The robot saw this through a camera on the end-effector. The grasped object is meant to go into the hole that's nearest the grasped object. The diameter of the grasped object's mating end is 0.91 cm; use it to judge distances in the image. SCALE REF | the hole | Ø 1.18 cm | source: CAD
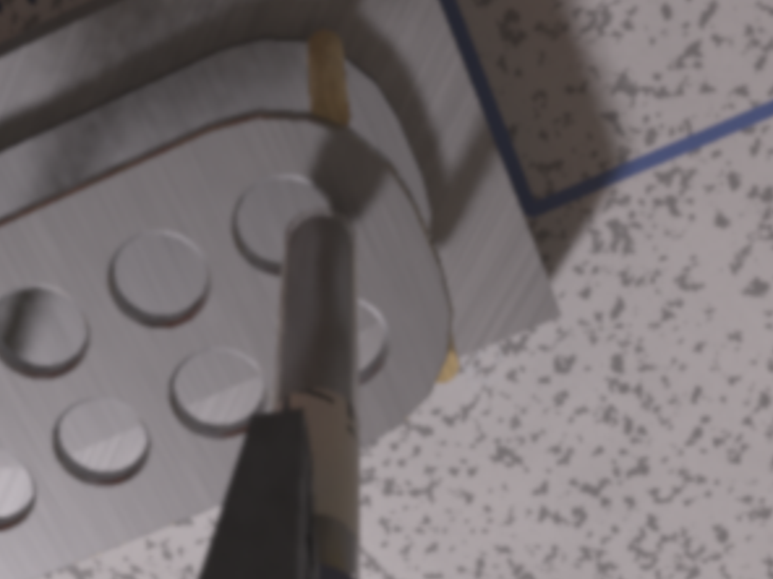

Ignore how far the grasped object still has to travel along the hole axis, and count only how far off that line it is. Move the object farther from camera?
No
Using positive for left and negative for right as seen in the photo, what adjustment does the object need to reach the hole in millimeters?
+4.5 mm
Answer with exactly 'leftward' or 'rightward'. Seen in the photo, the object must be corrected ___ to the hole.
leftward
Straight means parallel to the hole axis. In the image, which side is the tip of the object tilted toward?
Right
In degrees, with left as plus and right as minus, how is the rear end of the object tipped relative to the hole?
+2°
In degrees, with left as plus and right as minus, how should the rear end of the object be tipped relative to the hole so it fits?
-2°
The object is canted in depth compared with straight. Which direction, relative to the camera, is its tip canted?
Toward the camera
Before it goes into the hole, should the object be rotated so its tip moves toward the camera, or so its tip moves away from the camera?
It should be rotated so its tip moves away from the camera.
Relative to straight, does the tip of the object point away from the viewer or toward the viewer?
toward
